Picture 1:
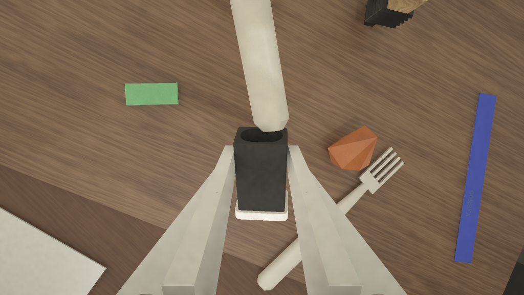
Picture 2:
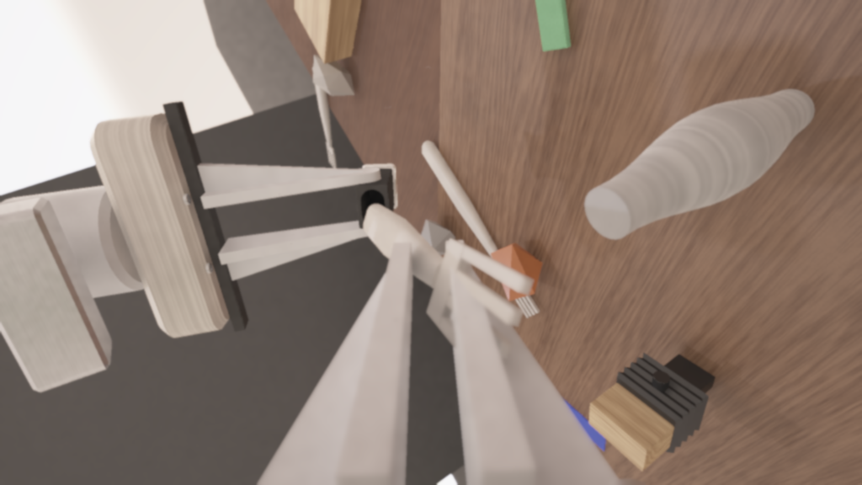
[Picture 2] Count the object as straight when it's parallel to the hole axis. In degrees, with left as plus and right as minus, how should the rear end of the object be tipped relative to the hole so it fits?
+9.5°

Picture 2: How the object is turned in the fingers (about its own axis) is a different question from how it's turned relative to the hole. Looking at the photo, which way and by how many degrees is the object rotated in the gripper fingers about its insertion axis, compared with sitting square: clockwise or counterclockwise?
clockwise, 19.7°

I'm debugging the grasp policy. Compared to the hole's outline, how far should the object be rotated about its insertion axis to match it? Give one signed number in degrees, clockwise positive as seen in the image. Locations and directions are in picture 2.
-21.2°

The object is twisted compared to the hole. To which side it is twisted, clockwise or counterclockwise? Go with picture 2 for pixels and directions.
Clockwise

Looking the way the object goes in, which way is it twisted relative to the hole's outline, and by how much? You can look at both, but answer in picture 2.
Clockwise, 21.2°

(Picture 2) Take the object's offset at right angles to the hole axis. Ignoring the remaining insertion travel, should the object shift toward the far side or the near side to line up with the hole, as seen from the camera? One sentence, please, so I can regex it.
It should shift toward the near side.

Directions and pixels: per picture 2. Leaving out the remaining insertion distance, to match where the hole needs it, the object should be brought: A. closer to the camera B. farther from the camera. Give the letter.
A

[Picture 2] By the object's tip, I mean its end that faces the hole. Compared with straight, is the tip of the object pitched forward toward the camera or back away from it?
The tip is pitched back away from the camera.

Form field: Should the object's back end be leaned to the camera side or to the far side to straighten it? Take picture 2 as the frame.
The back end should be leaned 15.9° to the far side.

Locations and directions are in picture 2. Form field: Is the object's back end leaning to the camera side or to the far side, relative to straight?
The back end leans 15.9° to the camera side.

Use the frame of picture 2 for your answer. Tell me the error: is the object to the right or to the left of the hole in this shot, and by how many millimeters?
To the right, 1.7 millimeters

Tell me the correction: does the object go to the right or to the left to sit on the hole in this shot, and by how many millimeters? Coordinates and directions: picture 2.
To the left, 1.7 millimeters
